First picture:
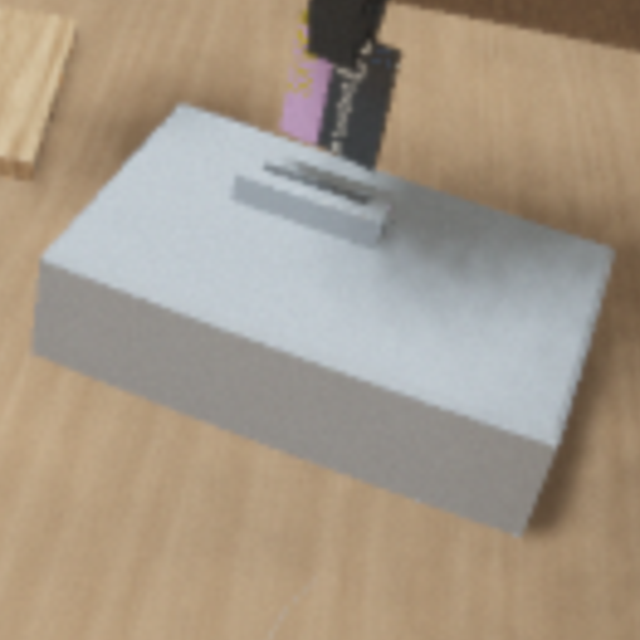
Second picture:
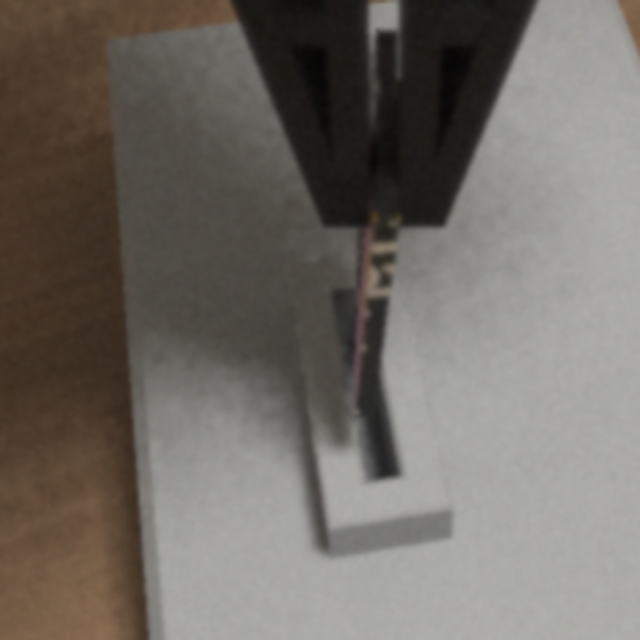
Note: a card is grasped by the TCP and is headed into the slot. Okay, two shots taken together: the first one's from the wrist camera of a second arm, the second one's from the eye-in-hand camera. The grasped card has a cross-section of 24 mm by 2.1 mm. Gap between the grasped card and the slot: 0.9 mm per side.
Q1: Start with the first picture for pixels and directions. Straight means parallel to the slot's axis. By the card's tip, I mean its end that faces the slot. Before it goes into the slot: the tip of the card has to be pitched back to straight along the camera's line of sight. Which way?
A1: Toward the lens
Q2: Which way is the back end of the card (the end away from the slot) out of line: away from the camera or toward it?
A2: Toward it
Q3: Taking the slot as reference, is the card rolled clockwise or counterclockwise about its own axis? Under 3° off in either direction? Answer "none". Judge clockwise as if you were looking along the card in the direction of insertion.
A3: Clockwise
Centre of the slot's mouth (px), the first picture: (317, 183)
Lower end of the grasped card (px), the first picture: (327, 149)
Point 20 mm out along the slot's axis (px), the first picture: (334, 109)
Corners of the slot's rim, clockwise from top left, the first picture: (268, 161), (373, 197), (368, 205), (262, 169)
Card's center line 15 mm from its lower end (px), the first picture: (339, 95)
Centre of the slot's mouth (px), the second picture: (363, 376)
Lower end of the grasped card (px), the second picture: (365, 323)
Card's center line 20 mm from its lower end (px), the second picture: (377, 205)
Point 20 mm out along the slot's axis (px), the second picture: (357, 275)
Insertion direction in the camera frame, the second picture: [0.02, 0.58, 0.81]
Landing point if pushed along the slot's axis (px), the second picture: (368, 371)
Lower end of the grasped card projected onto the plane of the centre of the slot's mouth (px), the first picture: (319, 185)
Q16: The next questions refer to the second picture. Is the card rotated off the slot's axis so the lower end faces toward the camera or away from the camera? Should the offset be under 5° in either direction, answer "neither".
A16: neither
